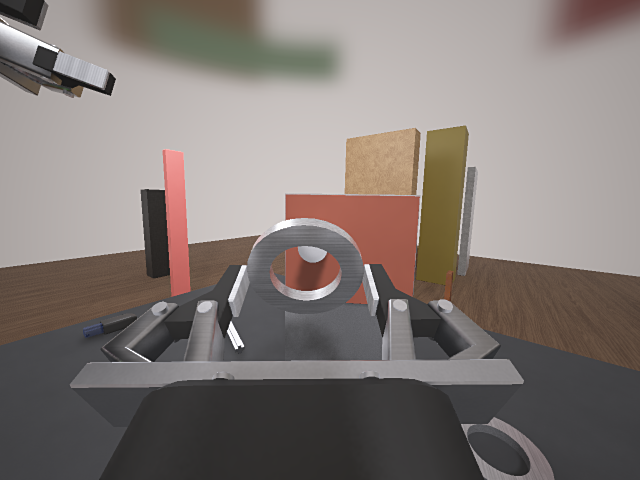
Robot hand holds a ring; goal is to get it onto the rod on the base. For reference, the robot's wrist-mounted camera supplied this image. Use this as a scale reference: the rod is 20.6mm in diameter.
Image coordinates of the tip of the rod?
[312, 247]
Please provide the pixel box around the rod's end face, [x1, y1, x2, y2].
[297, 233, 327, 262]
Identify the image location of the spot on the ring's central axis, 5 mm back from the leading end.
[305, 273]
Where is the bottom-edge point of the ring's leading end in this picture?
[307, 304]
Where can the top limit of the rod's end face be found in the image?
[312, 232]
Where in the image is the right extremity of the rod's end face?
[327, 248]
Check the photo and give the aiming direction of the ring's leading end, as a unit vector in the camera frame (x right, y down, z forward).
[0.00, -0.53, 0.85]
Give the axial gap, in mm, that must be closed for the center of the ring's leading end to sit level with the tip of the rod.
Hard to tell when looking along the axis: probably 50 to 68 mm. A look from the side would help.
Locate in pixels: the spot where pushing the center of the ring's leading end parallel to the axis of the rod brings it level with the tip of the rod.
[319, 245]
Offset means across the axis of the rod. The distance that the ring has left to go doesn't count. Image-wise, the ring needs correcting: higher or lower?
Lower
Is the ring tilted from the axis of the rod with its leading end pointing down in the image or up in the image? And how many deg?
24.8 degrees up
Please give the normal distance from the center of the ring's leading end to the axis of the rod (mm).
5.2
